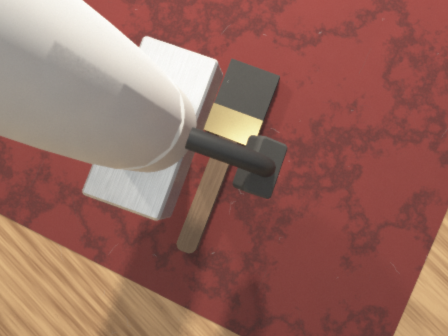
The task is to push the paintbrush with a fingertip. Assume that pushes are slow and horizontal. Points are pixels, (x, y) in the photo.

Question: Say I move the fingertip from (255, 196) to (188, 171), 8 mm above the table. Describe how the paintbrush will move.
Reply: It slides, and turns clockwise by about 25° (seen from above).
